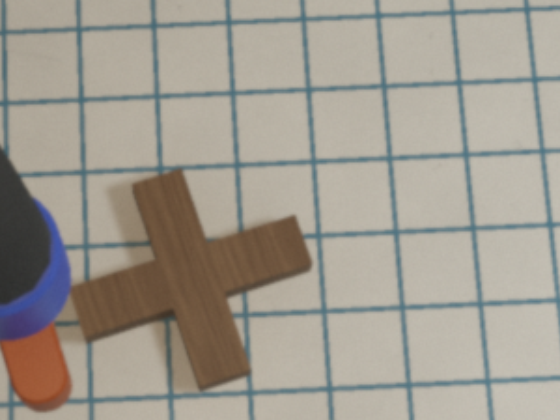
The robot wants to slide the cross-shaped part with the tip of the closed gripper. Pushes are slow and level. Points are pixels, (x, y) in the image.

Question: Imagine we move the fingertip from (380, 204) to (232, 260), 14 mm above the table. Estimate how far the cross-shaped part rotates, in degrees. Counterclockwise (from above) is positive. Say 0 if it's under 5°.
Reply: 0
